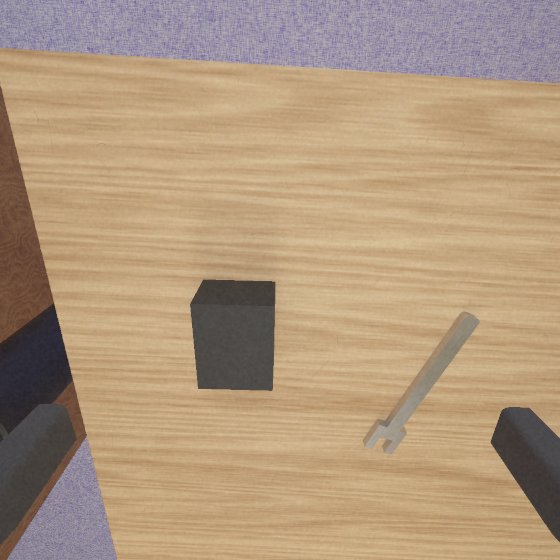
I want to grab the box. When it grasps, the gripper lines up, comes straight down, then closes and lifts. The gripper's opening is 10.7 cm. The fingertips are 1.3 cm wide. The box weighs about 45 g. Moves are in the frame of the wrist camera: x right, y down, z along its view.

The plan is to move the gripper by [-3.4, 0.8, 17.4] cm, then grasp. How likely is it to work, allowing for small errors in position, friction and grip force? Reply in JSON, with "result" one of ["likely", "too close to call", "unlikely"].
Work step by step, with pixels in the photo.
Open fingertips: [166, 337] and [305, 338]
Their height above the table: 2.7 cm
Way in: clear.
The fingers overlap it by 1.5 cm from their tips.
Width at the pads: 5.7 cm
Once gripped, the pads press on it head-on.
Weight: about 45 g
Center of mass: [237, 334], 0.1 cm horizontally from the middle of where it's gripped
The pads can hold that.
Answer: {"result": "likely"}

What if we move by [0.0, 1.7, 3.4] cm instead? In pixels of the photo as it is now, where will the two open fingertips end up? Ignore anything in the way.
[131, 431] and [433, 433]

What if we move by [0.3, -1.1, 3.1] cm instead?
[135, 354] and [444, 356]

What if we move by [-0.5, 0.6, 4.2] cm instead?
[128, 392] and [411, 394]
